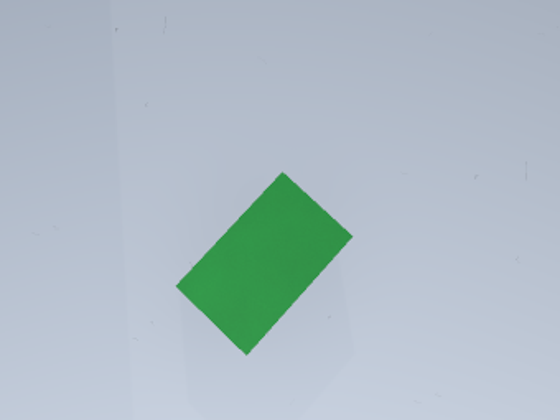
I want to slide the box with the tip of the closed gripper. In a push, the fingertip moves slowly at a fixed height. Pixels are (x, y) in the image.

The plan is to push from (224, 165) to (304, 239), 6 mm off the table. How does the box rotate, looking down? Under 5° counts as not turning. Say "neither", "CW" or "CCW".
CW
